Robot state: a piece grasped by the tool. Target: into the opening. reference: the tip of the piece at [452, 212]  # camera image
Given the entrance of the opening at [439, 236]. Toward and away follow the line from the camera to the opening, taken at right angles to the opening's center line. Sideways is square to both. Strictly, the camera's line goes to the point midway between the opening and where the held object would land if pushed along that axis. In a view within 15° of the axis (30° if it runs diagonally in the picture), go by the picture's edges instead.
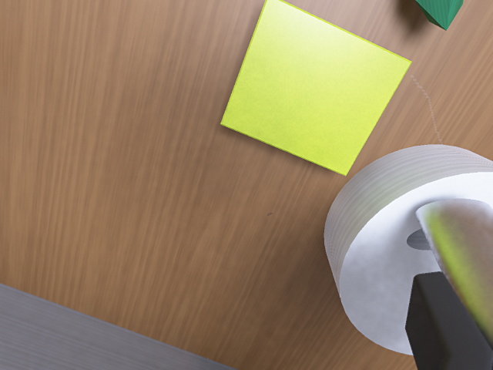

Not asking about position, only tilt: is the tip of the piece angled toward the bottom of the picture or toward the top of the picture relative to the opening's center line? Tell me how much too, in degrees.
Up, 10°

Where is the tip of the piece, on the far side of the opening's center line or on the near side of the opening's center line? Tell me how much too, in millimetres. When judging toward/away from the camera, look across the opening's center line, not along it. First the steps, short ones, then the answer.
Tip at [452, 212], opening at [439, 236]
Gap along the axis ≈ 5.4 mm
Pushed straight in, it lands at [443, 204]
Its miss has a component of 23.4 px to the near side
Scale that way ≈ 2.4 px/mm
Offset = 23.4 / 2.4 = 9.8 mm
=> Near side, 9.8 mm

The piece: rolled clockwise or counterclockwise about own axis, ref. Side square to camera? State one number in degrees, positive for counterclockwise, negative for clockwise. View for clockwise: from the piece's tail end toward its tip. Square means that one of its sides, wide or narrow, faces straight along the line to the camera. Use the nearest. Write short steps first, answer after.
Across its tip, its midline runs from [416, 214] to [491, 210]
Square to the camera, that would run from [419, 226] to [488, 196]
So it's rolled about 29° clockwise
=> -29

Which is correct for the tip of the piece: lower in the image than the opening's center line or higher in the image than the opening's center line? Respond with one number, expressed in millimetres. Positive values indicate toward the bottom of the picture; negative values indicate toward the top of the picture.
-8.8

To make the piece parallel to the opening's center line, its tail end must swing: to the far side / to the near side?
Far side

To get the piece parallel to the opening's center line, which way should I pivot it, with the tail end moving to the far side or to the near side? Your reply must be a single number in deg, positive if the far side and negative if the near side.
4
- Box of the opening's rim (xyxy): [407, 222, 473, 250]
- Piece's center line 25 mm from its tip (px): [487, 264]
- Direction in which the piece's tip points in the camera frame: [0.21, -0.47, 0.86]
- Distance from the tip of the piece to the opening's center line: 13.1 mm
